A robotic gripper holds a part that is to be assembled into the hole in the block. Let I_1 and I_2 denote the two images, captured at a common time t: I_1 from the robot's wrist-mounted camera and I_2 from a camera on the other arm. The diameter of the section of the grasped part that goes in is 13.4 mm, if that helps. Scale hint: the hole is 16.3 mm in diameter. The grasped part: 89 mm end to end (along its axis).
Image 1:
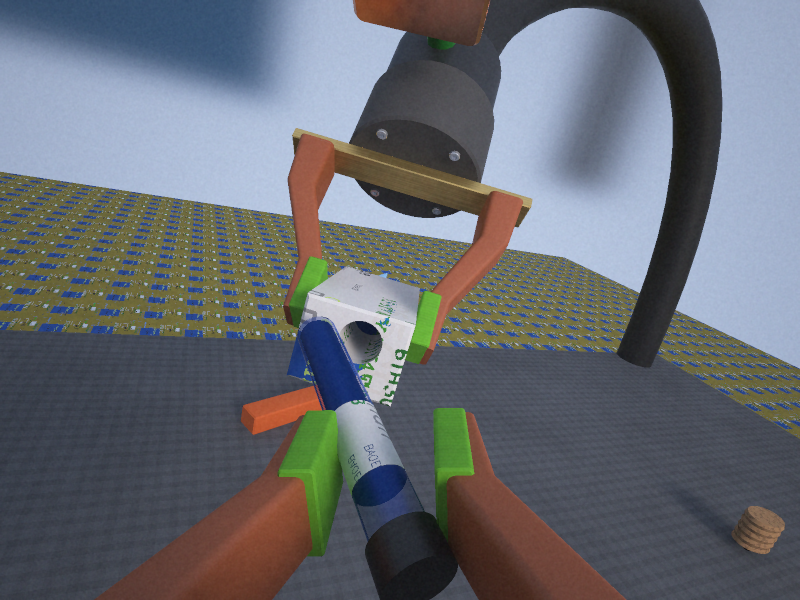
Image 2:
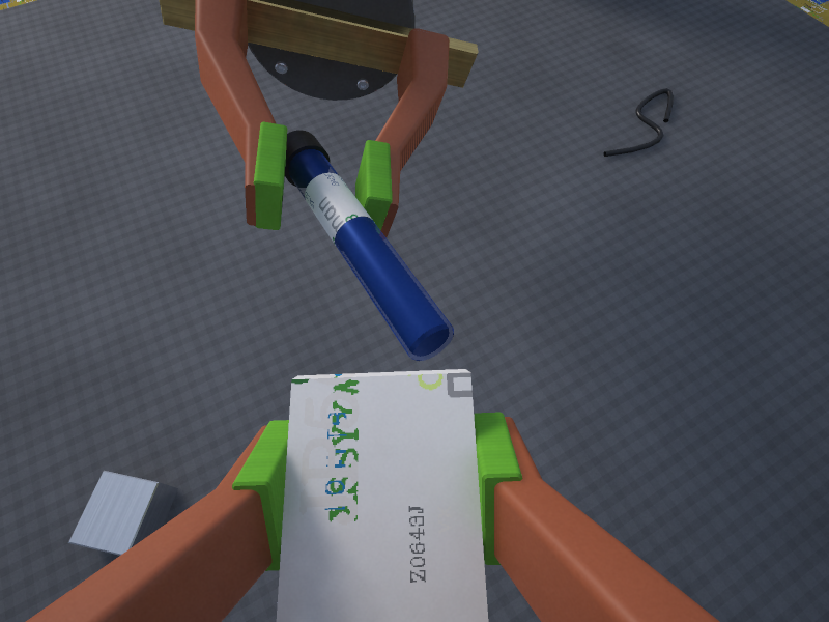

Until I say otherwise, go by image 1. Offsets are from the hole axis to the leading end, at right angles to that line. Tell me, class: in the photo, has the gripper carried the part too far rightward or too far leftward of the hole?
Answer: It has carried it too far leftward.

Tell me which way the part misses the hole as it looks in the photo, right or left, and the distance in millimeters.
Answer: Left, 13.8 millimeters

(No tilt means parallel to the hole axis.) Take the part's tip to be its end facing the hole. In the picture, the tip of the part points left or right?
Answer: left

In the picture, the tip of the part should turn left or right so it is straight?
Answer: right

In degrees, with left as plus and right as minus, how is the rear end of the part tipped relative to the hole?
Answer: -24.8°

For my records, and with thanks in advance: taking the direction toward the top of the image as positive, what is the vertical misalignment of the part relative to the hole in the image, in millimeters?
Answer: +6.2 mm

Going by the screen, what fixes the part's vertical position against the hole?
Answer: Bring it lower

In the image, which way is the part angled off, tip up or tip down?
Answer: Tip up

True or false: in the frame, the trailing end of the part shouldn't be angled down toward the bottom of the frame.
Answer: True
